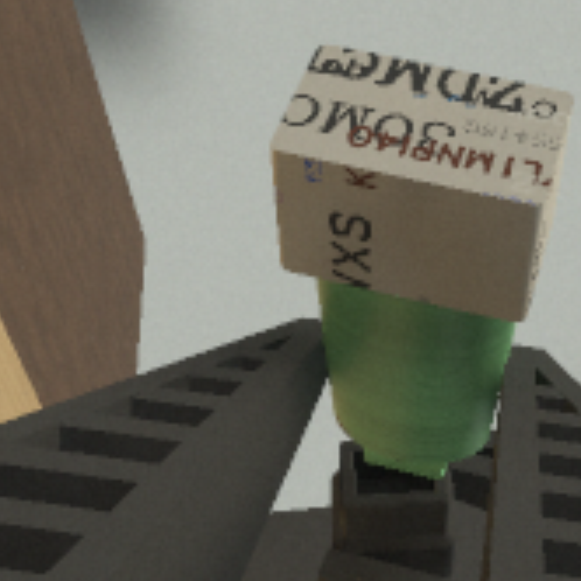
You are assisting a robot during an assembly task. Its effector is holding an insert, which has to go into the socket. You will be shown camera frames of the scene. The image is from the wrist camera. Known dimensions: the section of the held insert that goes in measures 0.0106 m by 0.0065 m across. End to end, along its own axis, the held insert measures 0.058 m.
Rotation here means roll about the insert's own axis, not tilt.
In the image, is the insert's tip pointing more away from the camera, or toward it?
Away
